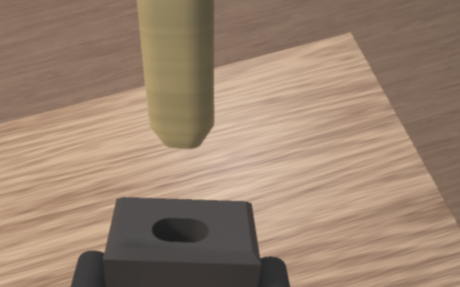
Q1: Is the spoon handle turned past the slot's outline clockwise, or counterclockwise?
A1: clockwise
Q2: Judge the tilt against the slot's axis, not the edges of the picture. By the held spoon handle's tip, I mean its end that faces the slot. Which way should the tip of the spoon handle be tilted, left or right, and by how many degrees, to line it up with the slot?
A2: Left, 4.1 degrees
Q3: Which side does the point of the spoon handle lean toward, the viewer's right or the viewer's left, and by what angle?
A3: The viewer's right, 4.1°
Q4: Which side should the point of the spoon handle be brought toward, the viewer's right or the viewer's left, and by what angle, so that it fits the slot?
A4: The viewer's left, 4.1°
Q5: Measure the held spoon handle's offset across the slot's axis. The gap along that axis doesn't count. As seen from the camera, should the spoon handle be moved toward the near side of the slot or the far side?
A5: far
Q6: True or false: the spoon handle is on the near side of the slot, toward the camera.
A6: True
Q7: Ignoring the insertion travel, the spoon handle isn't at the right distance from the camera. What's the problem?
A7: It's too close to the camera.
